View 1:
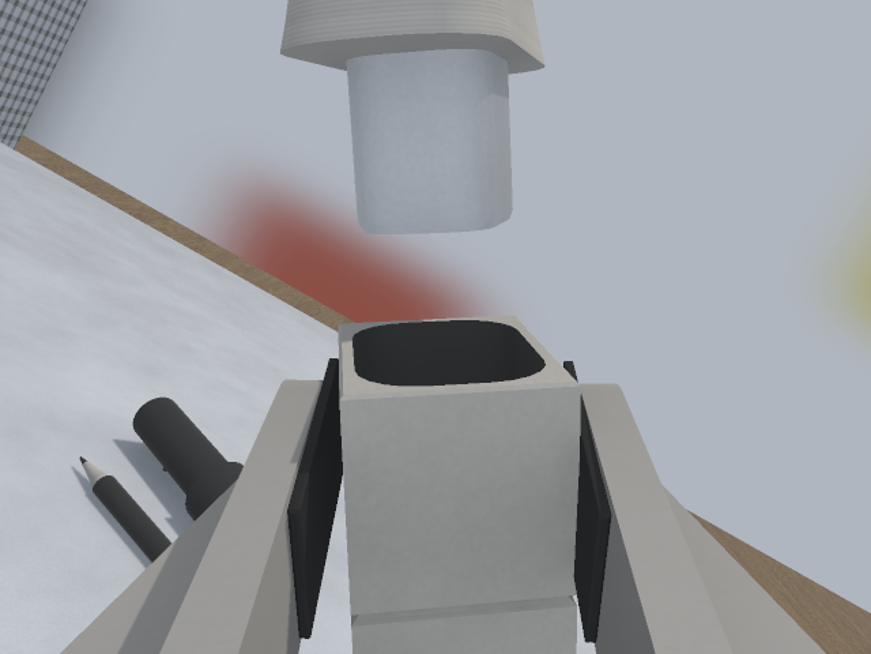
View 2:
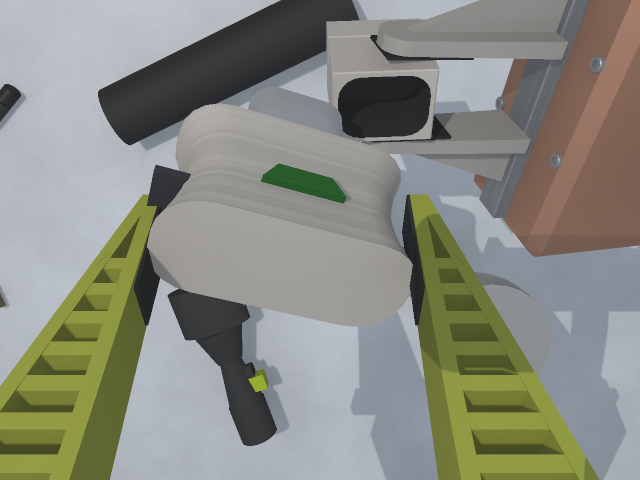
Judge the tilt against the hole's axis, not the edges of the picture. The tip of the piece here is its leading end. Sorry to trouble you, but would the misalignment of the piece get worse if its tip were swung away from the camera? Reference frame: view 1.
No
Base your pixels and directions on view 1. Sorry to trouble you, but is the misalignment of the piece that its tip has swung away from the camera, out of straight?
No
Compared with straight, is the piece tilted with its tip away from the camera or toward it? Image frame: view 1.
It's tilted with its tip toward the camera.
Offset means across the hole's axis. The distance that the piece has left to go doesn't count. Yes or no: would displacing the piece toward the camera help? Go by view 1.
Yes
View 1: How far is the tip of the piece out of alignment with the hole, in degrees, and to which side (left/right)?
2 degrees, right
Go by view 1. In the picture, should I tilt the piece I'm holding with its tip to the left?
Yes
